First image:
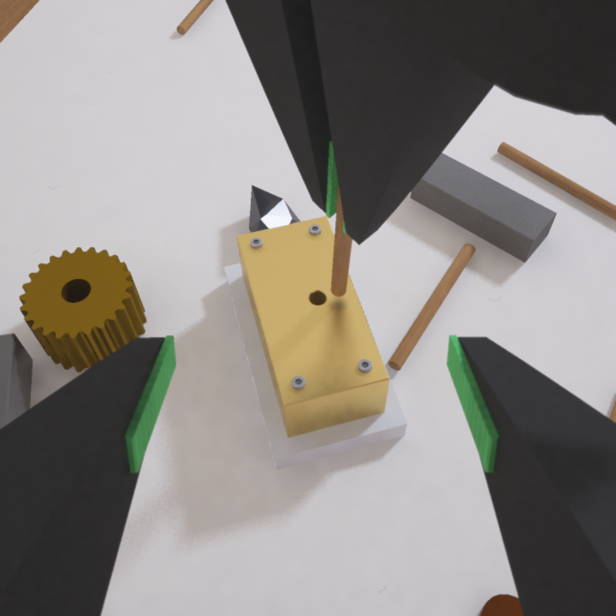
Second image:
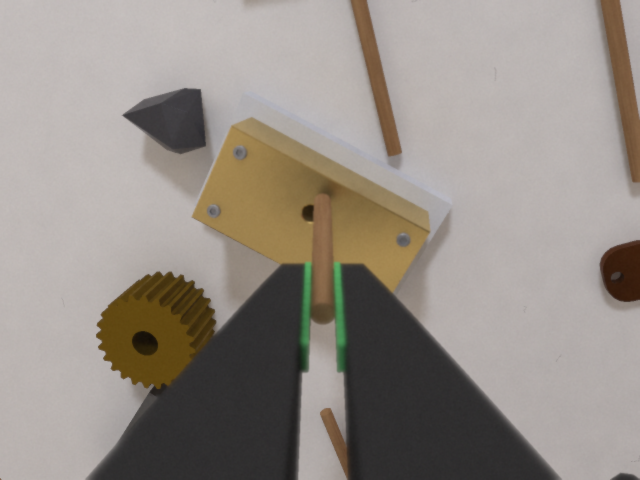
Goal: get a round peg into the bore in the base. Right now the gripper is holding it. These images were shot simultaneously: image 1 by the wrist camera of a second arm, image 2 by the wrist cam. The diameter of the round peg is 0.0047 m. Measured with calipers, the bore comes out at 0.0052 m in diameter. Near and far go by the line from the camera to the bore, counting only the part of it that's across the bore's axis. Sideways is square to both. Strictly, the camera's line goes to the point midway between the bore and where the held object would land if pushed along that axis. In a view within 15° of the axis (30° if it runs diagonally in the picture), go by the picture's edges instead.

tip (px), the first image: (338, 289)
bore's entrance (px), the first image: (317, 297)
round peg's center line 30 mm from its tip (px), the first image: (343, 240)
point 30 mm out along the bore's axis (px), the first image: (316, 233)
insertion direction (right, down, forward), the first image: [0.02, 0.56, 0.83]
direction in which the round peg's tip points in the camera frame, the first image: [0.00, 0.40, 0.92]
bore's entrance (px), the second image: (310, 213)
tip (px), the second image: (322, 201)
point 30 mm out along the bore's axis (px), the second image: (289, 248)
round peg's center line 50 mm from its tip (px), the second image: (322, 293)
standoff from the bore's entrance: 4 mm
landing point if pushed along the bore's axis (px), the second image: (324, 198)
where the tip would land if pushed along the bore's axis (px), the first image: (338, 297)
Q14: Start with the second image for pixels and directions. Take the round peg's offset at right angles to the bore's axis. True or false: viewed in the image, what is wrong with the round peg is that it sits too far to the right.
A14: True
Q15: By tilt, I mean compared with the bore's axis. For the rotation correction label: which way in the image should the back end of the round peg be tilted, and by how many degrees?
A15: Left, 10°
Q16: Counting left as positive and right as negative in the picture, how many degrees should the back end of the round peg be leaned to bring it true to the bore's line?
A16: 10°
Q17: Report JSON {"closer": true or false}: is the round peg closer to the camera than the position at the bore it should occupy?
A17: {"closer": true}
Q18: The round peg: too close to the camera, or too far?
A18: Too close
